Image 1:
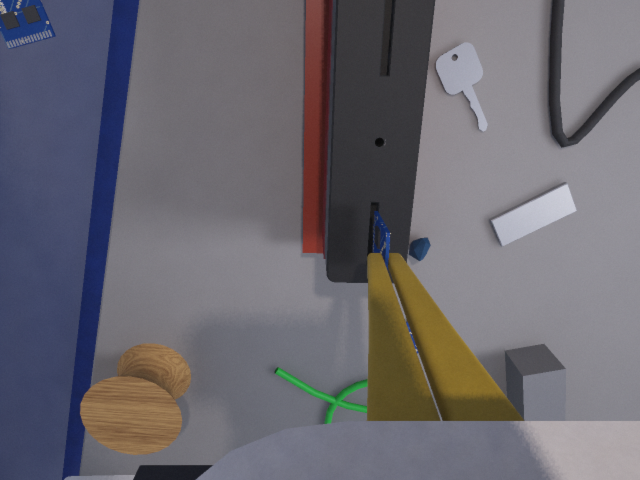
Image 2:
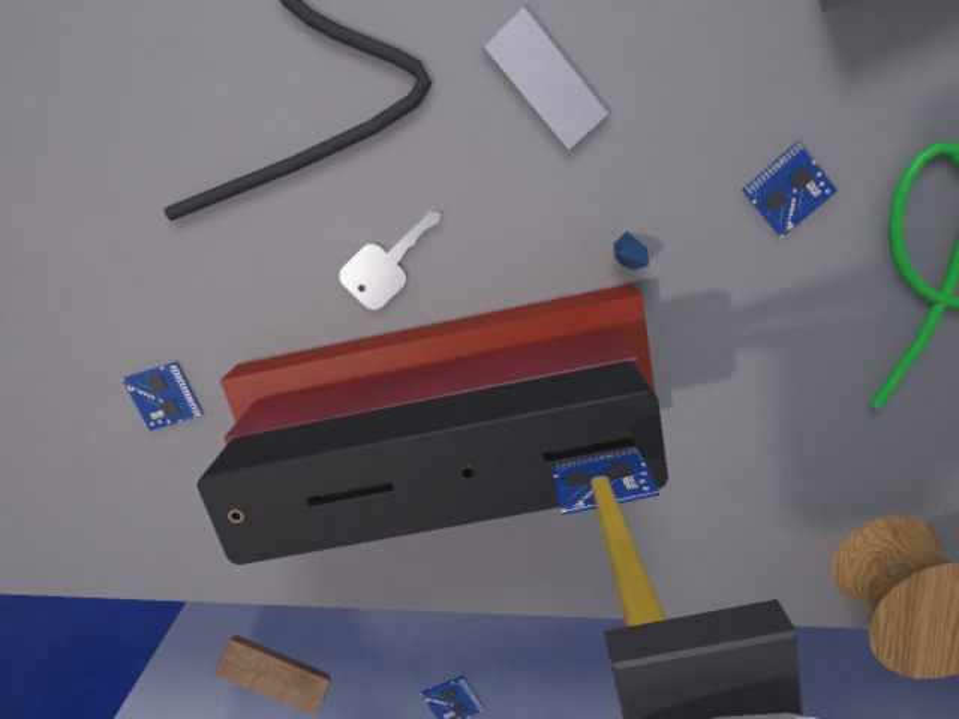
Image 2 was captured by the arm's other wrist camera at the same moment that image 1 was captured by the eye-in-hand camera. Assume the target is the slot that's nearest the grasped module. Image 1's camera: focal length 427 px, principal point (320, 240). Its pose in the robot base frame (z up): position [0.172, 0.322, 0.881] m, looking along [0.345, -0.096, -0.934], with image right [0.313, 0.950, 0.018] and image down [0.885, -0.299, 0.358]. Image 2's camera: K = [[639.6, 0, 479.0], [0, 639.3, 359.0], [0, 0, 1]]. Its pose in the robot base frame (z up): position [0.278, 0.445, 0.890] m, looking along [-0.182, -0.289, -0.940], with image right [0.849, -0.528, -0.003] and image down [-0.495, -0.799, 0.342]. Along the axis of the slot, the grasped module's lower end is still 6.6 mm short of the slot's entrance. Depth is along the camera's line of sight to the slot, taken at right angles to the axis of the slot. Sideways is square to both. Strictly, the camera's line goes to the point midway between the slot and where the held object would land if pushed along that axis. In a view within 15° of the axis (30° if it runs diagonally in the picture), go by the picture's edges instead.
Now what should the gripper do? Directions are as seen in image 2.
Move the grasped module 1 mm left. Then guide it straight in.
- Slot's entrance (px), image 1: (372, 234)
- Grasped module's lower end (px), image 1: (374, 241)
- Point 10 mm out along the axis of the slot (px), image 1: (375, 241)
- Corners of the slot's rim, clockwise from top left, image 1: (371, 202), (378, 202), (373, 264), (366, 264)
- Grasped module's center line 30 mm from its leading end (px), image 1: (385, 266)
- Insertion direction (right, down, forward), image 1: [-0.02, -0.36, 0.93]
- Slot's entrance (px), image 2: (588, 450)
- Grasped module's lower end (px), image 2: (594, 458)
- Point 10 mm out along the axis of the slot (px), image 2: (593, 463)
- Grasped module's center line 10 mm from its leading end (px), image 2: (599, 471)
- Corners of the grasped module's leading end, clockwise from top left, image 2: (551, 465), (636, 447), (637, 451), (552, 469)
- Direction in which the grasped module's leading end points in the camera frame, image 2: [0.01, -0.32, 0.95]
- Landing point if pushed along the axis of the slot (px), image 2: (591, 449)
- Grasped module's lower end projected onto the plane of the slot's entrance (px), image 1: (372, 236)
